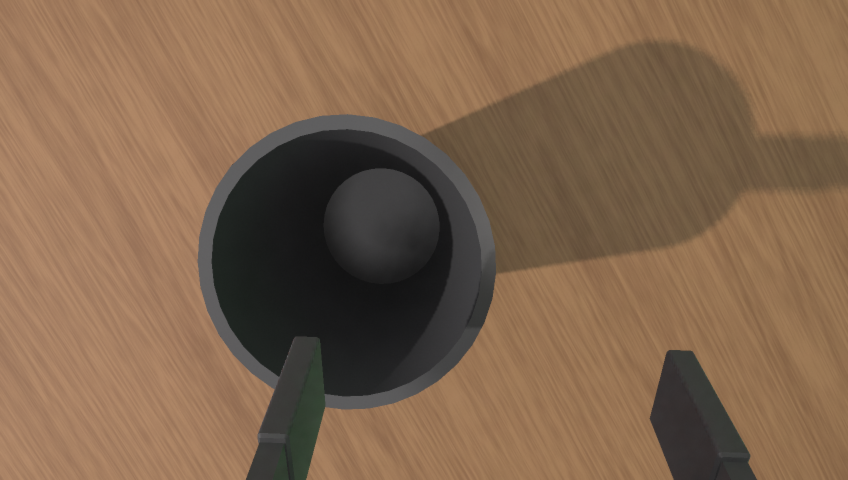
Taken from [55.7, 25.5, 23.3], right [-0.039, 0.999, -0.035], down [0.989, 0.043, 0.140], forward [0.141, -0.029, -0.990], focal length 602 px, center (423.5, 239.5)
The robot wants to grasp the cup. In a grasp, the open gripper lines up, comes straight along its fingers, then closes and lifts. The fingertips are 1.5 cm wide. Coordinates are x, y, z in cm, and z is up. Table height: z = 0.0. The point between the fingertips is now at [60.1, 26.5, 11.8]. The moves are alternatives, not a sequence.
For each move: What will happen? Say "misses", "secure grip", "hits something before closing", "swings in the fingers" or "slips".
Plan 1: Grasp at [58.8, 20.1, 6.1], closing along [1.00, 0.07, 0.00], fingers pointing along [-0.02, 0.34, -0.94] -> slips
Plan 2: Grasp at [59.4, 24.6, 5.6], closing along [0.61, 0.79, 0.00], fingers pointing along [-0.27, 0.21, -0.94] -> secure grip
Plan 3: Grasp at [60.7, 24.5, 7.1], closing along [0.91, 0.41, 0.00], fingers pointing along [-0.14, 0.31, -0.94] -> secure grip
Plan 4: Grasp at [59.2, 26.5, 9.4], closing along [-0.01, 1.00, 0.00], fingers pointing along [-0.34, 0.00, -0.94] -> misses
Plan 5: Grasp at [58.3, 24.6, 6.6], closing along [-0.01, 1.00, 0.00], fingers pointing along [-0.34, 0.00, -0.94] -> secure grip
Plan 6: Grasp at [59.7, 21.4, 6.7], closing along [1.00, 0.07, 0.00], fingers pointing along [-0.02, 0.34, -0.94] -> hits something before closing
